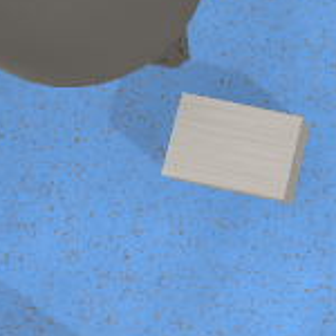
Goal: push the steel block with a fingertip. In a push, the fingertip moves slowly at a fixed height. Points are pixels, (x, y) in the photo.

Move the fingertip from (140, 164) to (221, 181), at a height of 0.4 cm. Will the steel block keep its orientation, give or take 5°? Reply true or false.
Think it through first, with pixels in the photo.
In the photo, it goes mostly right.
The center of mass is at (238, 150). Projected to the push's height, it's at (242, 152).
The push's line passes below the center of mass.
Pushing right, below the center of mass, turns it counterclockwise.
Answer: false
